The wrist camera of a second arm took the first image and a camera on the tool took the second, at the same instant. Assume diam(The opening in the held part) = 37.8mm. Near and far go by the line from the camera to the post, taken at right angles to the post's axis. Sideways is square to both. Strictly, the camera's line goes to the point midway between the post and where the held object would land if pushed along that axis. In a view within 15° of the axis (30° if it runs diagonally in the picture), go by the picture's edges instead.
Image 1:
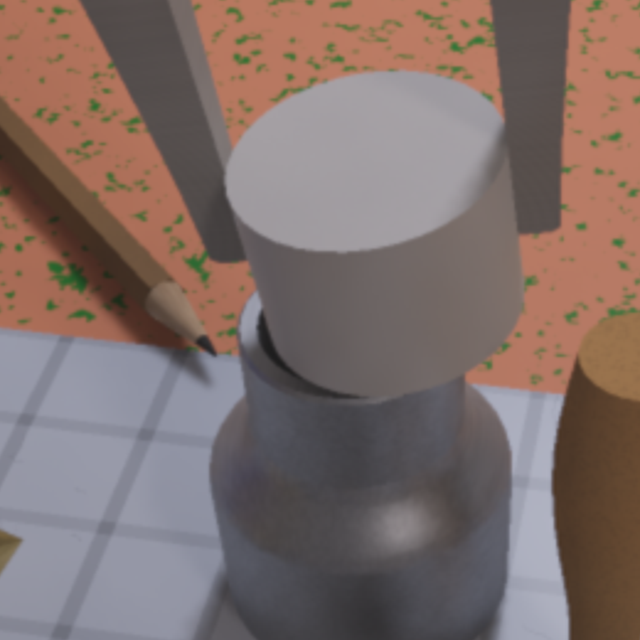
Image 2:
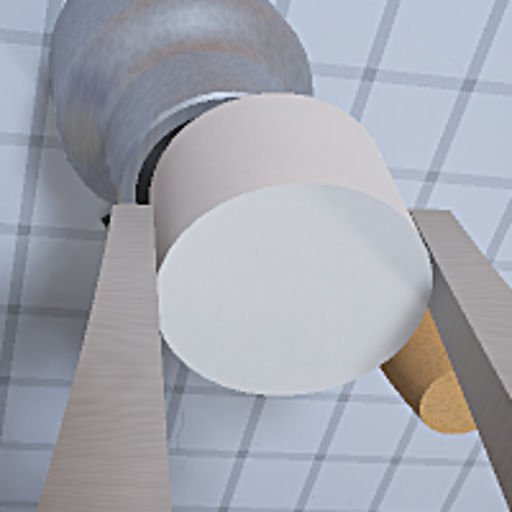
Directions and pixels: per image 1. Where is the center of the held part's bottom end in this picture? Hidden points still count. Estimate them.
(396, 304)
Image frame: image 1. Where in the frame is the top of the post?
(350, 322)
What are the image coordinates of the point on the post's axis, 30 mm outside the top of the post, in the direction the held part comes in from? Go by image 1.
(338, 161)
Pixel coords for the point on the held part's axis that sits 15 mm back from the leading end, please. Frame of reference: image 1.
(380, 228)
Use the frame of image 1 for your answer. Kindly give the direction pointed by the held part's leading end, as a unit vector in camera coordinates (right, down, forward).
[0.13, 0.57, 0.81]
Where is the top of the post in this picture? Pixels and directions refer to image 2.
(219, 187)
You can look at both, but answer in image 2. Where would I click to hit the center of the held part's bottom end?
(265, 196)
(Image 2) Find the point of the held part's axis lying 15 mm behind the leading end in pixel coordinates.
(278, 246)
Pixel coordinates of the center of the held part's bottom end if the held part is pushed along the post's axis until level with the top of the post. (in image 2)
(260, 185)
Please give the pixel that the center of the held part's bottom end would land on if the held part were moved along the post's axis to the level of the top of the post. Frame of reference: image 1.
(397, 322)
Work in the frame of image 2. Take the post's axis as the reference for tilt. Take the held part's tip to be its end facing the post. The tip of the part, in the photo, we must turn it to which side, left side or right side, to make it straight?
left
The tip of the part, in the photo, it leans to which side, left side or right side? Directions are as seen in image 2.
right
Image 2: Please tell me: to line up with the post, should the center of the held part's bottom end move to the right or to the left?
left
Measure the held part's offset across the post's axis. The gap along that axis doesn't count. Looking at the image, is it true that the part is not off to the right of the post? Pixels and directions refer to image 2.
No
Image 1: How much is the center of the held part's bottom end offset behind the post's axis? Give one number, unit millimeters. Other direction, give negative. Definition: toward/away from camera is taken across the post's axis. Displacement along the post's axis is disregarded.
-0.7
